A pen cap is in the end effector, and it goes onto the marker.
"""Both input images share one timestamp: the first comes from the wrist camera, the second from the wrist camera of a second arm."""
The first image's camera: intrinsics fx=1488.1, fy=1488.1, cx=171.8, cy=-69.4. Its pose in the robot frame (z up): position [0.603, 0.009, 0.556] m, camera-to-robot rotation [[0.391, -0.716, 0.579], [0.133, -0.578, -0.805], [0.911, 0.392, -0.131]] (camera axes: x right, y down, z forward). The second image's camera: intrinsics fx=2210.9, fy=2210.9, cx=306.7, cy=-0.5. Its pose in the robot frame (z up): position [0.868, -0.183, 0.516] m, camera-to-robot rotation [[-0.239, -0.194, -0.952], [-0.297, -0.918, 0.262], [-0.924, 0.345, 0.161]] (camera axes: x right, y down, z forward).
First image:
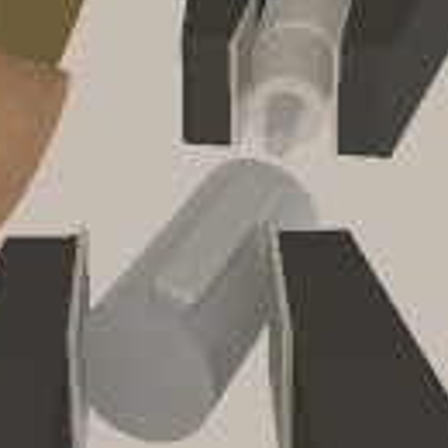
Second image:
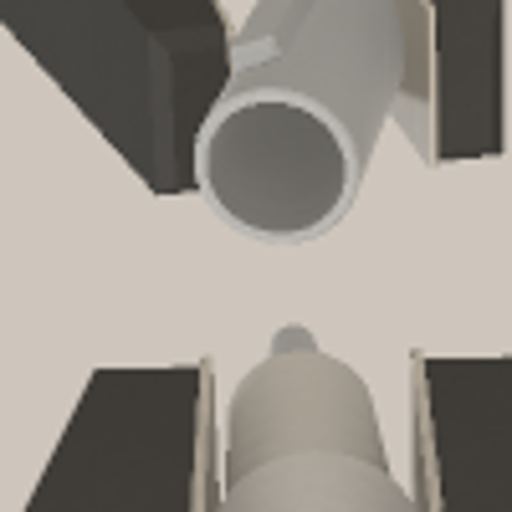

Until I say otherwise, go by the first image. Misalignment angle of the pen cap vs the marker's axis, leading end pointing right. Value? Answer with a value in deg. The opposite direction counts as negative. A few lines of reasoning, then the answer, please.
Leading end at x=257, y=217
30 mm back along its center line: x=151, y=359
If it were straight, that would be at x=223, y=368
The difference has a component of 72.3 px left
At about 10.5 px/mm, that's 72.3 / 10.5 = 6.9 mm
Its tail end leans asin(6.9 / 30) = 13° that way, so its leading end points right
=> 13

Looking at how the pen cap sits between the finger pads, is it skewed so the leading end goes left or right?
right

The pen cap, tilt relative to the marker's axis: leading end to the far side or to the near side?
near side

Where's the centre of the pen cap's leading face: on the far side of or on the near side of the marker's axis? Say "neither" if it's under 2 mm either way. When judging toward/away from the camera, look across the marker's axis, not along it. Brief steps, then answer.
The first image: leading end at x=257, y=217, marker at x=278, y=145
The second image: leading end at x=275, y=168, marker at x=293, y=345
Let g be the gap along the axis, d the offset away from the first image's camera, and s the offset to the right in the first image
s ≈ -0.6 mm
In the first image it looks 8.5 mm out along the axis: 0.44 g + 0.9 d = 8.5
In the second image it looks 15.5 mm out along the axis: 0.47 g - 0.87 d - 0.12 s = 15.5
Solving: g = 26.4 mm, d = -3.5 mm
=> near side

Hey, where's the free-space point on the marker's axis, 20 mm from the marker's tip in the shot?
x=262, y=218

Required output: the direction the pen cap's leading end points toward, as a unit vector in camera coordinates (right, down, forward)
[0.39, -0.29, 0.88]

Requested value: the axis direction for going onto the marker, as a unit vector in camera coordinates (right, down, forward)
[0.16, -0.30, 0.94]

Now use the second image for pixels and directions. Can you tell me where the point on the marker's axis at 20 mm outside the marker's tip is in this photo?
x=281, y=234

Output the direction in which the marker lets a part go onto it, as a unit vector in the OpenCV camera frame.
[0.06, 0.33, -0.94]

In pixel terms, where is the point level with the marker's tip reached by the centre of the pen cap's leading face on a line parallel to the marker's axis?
x=290, y=305

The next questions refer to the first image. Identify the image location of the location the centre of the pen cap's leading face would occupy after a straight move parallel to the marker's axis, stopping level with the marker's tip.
x=279, y=121
